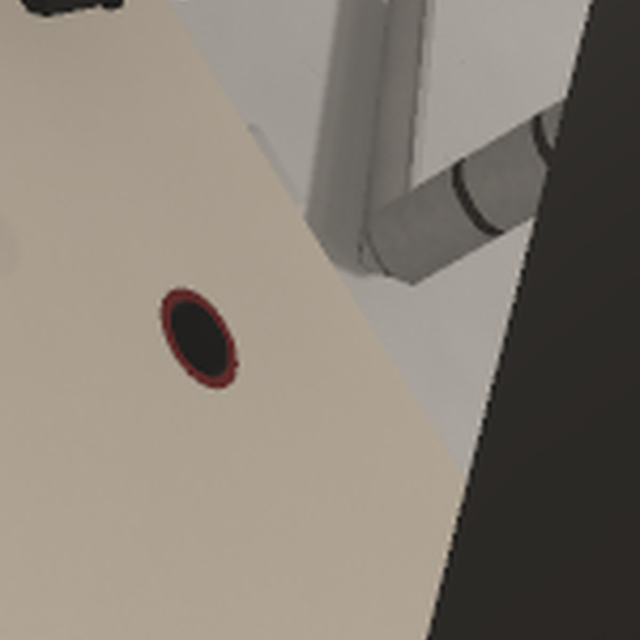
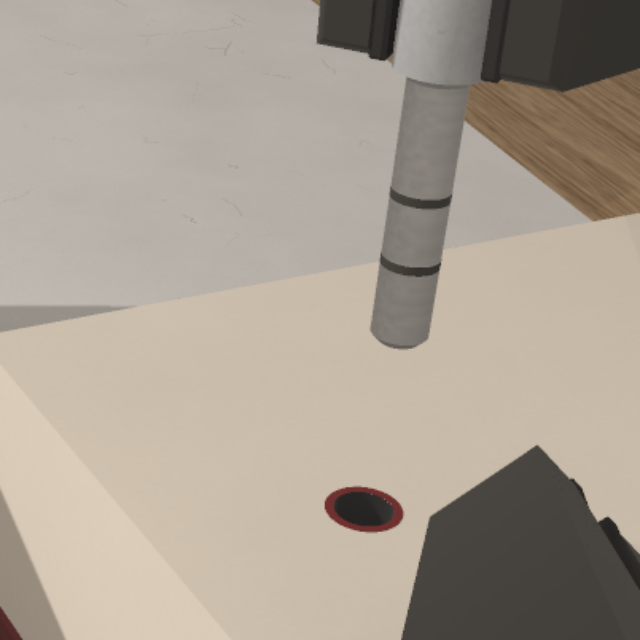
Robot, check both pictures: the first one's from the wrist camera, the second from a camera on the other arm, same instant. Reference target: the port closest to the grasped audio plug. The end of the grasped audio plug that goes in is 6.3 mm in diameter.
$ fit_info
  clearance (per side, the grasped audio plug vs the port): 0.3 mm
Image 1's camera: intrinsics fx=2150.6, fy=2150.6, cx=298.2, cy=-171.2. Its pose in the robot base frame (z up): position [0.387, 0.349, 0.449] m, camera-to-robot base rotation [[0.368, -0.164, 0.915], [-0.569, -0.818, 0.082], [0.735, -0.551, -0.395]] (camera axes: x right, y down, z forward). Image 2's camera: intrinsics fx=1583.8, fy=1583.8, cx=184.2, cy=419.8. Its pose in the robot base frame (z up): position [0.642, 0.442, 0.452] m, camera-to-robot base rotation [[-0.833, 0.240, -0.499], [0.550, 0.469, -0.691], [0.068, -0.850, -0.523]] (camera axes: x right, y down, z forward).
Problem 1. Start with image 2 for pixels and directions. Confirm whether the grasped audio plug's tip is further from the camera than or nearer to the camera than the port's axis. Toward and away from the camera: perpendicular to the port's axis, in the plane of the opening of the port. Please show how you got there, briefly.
Image 2: tip at (398, 340), port at (363, 509)
Image 1: tip at (387, 252), port at (199, 338)
Let g be the gap along the axis, d the offset away from image 2's camera, and s the offset to the right in image 2
s ≈ 0.9 mm
In image 2 it looks 18.7 mm out along the axis: 0.83 g + 0.56 d = 18.7
In image 1 it looks 15.5 mm out along the axis: 0.84 g - 0.34 d - 0.43 s = 15.5
Solving: g = 20.3 mm, d = 3.4 mm
=> further
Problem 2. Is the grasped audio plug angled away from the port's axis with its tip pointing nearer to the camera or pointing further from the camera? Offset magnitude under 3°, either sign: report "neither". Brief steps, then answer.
Tip at (398, 340)
30 mm back along its center line: (439, 70)
If it were straight, that would be at (440, 73)
The difference has a component of 3.5 px further from the camera
At about 3.26 px/mm, that's 3.5 / 3.26 = 1.1 mm
Its tail end leans asin(1.1 / 30) = 2° that way, so its tip points nearer to the camera
=> neither
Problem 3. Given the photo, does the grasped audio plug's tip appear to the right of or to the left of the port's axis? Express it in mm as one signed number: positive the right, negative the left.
0.9
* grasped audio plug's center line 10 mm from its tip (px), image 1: (489, 192)
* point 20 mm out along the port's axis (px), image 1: (383, 220)
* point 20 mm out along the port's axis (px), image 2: (387, 355)
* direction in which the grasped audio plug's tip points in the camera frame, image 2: [-0.07, 0.87, 0.49]
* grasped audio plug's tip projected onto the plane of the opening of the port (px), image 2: (373, 494)
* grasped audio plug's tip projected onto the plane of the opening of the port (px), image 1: (197, 371)
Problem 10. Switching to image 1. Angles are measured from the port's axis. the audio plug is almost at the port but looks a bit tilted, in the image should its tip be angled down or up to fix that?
its tip should be angled down.
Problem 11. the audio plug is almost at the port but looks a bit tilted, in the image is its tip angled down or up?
its tip is angled up.
